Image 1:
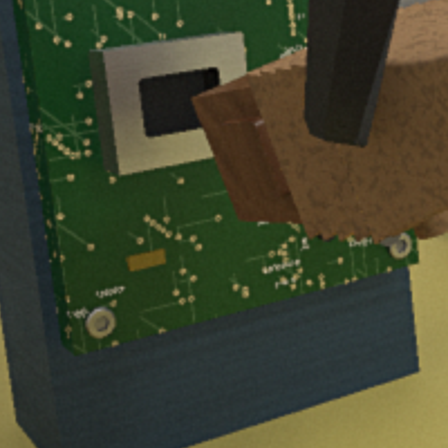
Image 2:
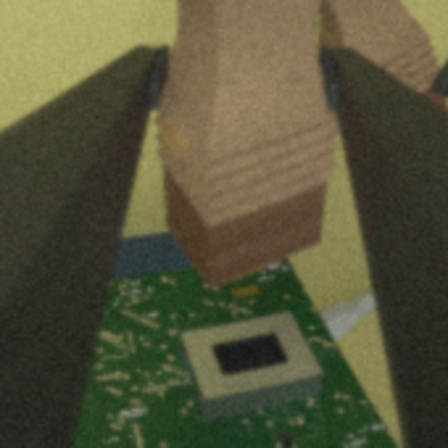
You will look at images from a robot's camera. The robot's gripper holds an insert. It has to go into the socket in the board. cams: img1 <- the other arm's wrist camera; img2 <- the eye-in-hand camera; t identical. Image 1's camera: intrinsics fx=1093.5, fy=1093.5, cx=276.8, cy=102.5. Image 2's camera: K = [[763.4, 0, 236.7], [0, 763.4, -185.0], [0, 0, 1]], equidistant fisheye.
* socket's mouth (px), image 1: (182, 102)
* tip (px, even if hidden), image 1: (261, 130)
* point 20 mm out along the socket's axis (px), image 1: (227, 108)
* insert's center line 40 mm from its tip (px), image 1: (400, 114)
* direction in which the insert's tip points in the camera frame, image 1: [-0.47, 0.07, 0.88]
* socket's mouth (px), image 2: (249, 353)
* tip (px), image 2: (242, 259)
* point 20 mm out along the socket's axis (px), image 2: (251, 298)
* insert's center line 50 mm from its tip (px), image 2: (245, 83)
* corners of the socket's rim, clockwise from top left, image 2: (210, 344), (275, 331), (290, 362), (222, 376)
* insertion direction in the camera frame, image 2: [0.00, 0.99, 0.15]
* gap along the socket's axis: 30.2 mm
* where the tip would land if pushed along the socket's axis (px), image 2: (241, 345)
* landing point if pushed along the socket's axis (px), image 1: (190, 117)

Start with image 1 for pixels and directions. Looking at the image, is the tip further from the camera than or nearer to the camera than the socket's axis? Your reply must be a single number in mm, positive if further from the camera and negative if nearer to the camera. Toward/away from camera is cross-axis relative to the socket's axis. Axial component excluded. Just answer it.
2.0

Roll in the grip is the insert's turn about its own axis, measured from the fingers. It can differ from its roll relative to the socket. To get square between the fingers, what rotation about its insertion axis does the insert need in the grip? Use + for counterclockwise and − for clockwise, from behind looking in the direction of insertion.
-29.5°

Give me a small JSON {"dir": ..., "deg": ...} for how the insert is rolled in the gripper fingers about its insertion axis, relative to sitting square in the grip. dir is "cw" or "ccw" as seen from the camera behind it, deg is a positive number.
{"dir": "ccw", "deg": 29.5}

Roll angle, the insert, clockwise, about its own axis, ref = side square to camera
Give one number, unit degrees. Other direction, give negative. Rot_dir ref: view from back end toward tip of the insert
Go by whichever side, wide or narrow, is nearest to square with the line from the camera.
-16.3

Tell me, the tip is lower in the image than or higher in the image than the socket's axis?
lower

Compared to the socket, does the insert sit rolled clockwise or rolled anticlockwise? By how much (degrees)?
anticlockwise, 12.4°

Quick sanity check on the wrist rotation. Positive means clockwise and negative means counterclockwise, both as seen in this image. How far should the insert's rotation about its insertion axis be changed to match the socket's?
12.4°

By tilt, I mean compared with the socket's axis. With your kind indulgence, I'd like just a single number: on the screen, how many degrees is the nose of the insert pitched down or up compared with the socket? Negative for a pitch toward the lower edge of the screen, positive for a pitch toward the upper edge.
-7.4°

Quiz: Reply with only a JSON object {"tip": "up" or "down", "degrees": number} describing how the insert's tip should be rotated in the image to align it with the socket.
{"tip": "up", "degrees": 7.4}

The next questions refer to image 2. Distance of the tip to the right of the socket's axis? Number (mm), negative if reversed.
-2.0
